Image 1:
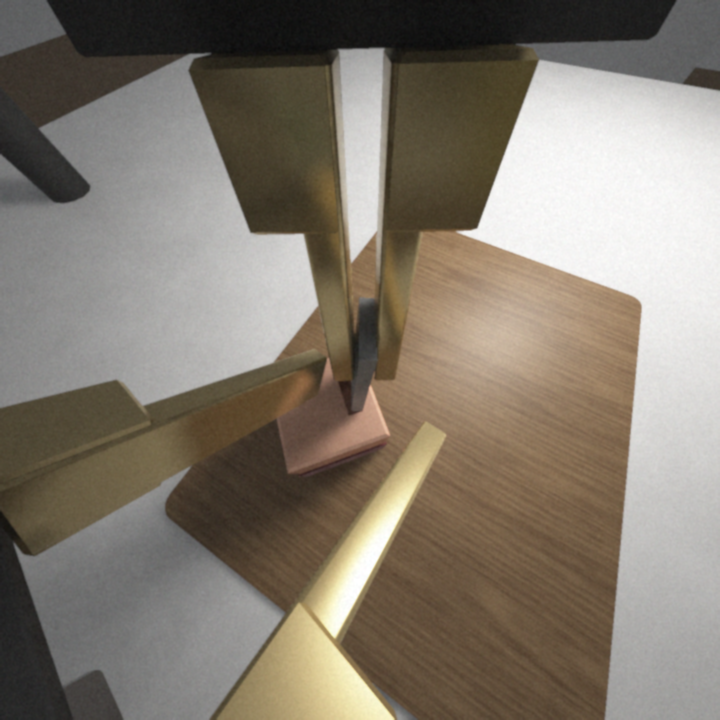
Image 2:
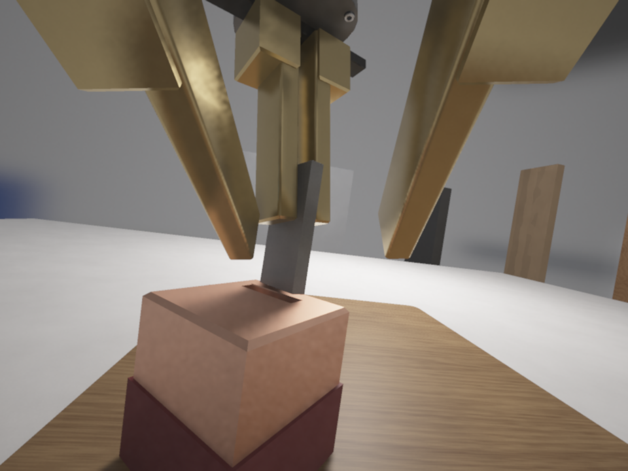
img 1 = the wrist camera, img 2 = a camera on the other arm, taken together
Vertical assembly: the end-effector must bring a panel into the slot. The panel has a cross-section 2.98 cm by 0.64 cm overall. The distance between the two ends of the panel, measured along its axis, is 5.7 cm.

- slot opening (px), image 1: (346, 388)
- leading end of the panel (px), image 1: (357, 386)
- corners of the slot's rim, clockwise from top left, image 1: (333, 367), (344, 364), (361, 411), (349, 415)
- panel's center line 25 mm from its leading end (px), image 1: (360, 365)
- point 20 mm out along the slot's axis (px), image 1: (345, 376)
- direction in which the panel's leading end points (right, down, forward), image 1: [-0.08, 0.49, 0.87]
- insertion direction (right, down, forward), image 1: [-0.01, 0.42, 0.91]
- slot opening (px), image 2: (269, 292)
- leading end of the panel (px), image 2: (280, 288)
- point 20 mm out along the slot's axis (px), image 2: (275, 247)
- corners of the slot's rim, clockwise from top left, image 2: (239, 285), (251, 283), (301, 300), (290, 302)
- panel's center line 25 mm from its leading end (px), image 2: (288, 234)
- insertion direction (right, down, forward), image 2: [-0.14, 0.99, 0.04]
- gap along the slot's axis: 1.5 mm
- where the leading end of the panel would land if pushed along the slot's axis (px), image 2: (279, 291)
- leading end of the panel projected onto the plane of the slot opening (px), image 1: (357, 386)
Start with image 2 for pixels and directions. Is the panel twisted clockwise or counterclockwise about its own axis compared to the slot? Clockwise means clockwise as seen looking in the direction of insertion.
clockwise
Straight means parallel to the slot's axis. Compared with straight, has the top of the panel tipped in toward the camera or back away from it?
It has tipped 6 degrees back away from the camera.
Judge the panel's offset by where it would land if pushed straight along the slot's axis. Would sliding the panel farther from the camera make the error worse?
Yes
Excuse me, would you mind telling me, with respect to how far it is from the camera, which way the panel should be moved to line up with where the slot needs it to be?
Nearer the camera
